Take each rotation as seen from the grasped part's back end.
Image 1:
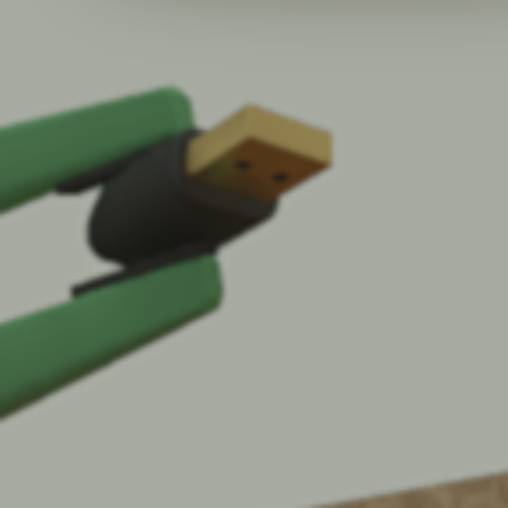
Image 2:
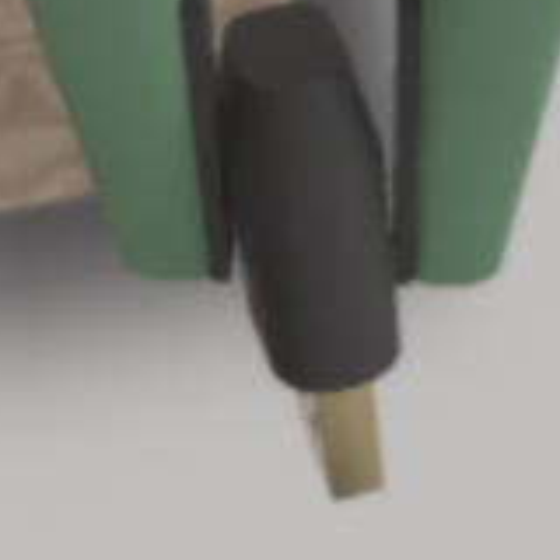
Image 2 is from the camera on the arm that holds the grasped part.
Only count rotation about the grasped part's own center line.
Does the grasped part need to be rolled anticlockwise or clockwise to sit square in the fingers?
Clockwise

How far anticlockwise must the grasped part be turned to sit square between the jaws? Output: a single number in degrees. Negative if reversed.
-17
